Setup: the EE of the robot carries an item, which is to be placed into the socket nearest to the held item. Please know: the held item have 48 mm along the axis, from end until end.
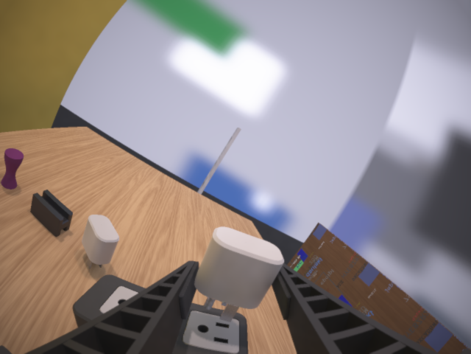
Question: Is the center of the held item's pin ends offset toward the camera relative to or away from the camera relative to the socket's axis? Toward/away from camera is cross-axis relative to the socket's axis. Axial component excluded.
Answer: Away
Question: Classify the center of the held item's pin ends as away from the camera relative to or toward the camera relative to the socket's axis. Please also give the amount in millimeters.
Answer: Away, 6.1 mm
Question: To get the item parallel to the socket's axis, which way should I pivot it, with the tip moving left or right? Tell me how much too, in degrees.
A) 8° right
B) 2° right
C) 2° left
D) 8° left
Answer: A
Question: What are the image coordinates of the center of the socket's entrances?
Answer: [213, 330]
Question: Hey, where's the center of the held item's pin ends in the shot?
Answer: [217, 310]
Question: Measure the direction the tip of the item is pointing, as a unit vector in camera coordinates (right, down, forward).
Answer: [-0.37, 0.92, 0.10]
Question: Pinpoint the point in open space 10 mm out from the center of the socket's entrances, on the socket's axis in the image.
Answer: [216, 320]
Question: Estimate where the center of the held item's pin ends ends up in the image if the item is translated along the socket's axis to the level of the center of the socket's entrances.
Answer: [213, 323]
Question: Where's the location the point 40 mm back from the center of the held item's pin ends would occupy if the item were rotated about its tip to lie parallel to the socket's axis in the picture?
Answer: [233, 253]
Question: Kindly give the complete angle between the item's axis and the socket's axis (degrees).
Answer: 8°
